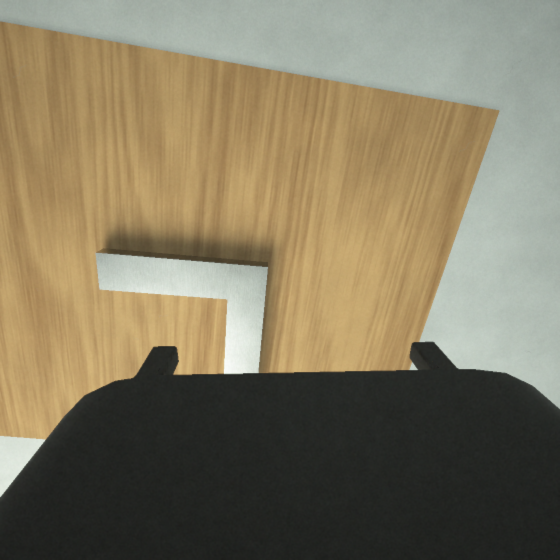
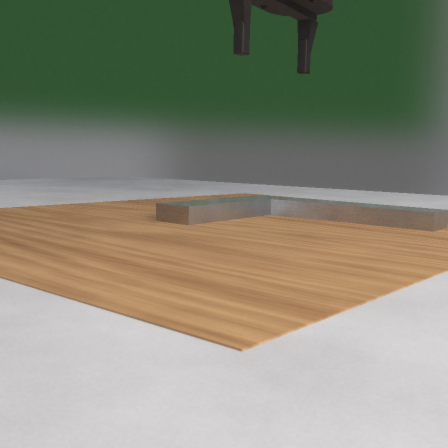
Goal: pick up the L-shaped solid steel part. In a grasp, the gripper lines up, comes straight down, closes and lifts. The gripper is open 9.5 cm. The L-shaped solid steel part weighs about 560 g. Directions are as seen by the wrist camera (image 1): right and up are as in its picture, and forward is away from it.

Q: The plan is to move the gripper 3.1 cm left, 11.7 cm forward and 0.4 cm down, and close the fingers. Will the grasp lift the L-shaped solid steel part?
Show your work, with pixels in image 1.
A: Open fingertips: (185, 324) and (308, 322)
Their height above the table: 0.4 cm
Way in: clear.
The fingers overlap it by 0.8 cm from their tips.
Width at the pads: 2.7 cm
Once gripped, the pads press on it about 5° from head-on.
Weight: about 560 g
Center of mass: (215, 321), 2.2 cm horizontally from the middle of where it's gripped
The pads can hold that.
Answer: Yes.

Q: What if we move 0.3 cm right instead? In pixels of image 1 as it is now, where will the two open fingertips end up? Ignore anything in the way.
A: (185, 354) and (416, 350)

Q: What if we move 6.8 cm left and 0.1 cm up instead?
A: (11, 351) and (246, 347)

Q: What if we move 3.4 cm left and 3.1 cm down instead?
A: (95, 431) and (328, 425)

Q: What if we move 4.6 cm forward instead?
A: (205, 334) and (376, 331)

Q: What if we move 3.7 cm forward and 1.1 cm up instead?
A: (201, 316) and (381, 313)

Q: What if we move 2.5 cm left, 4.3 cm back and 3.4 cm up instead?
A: (37, 266) and (384, 263)

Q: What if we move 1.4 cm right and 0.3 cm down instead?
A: (212, 360) and (443, 356)
